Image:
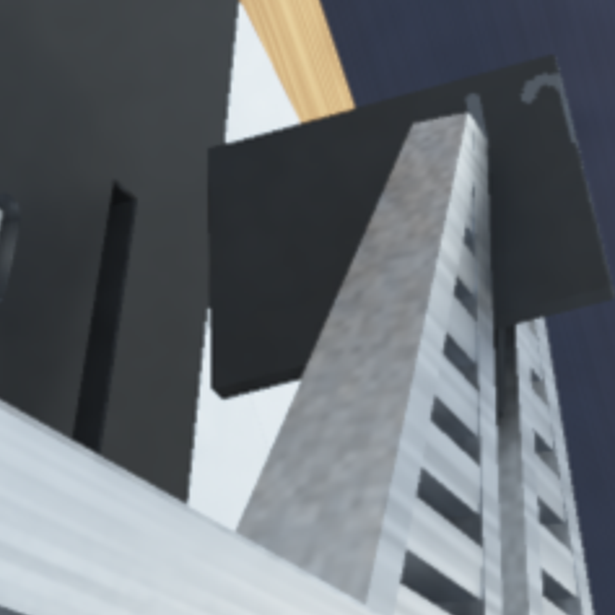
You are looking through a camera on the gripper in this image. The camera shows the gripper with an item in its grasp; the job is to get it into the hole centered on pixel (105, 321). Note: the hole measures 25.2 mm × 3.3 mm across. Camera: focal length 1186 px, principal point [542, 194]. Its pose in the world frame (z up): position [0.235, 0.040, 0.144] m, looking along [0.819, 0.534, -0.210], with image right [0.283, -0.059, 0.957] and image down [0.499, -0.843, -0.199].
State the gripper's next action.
Tilt the item's back end 3 degrees toward the bottom of the picture and 8 degrees to the near side, pivoting on its leading end. Shift the item 2.6 mm toward the bottom of the picture and 4.6 mm to the near side. Then slide it straight in.
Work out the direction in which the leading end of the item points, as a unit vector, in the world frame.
[-0.09, -0.13, -0.99]
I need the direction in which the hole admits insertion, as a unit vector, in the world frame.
[0.00, 0.00, -1.00]
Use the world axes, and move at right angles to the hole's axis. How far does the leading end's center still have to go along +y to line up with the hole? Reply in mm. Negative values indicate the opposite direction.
-4.6
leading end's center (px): [212, 267]
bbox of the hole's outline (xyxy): [69, 181, 136, 478]
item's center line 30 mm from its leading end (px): [559, 174]
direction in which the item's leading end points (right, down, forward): [-0.96, 0.26, 0.06]
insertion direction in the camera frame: [-0.96, 0.20, 0.21]
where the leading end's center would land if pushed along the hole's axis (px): [130, 284]
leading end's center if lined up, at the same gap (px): [191, 303]
